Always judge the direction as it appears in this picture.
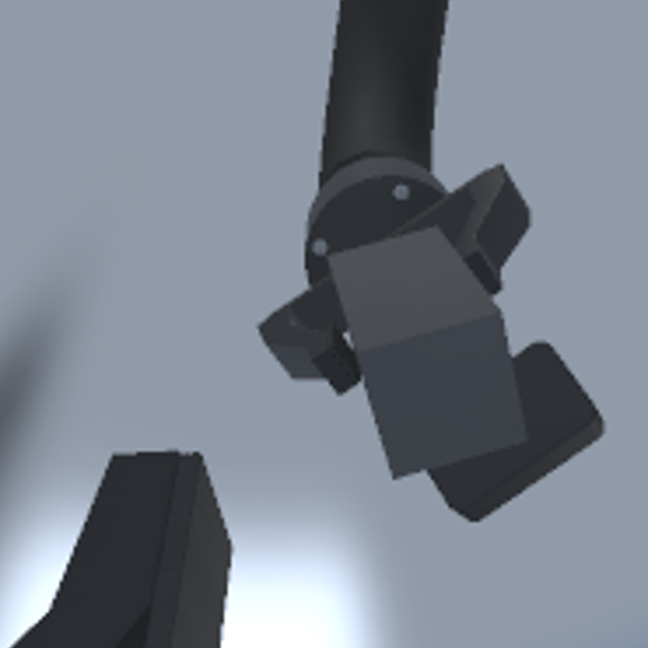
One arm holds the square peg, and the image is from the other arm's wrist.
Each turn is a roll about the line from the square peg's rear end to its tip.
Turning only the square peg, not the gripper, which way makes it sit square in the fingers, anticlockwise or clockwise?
anticlockwise
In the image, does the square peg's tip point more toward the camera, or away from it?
toward
